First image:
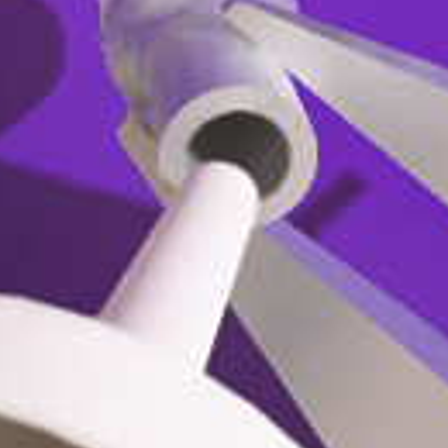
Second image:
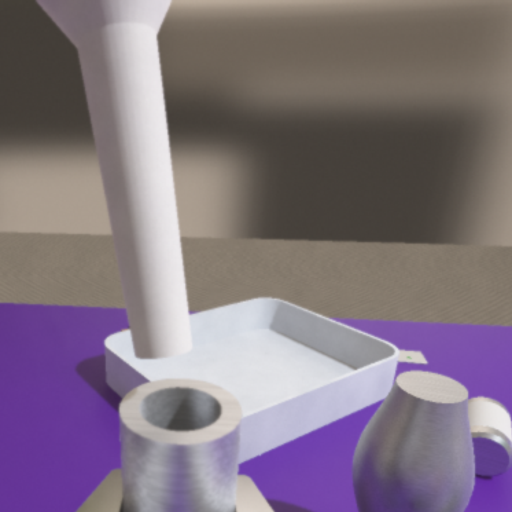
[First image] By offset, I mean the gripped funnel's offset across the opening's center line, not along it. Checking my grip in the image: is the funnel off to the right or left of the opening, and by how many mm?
Left, 3 mm

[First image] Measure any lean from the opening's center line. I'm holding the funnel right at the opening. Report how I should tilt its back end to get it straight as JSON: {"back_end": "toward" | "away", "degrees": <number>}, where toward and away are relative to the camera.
{"back_end": "away", "degrees": 5.8}

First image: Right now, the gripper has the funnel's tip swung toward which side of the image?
Right

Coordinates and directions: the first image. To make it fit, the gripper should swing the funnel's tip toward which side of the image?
Left

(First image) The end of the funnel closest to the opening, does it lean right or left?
It leans right.
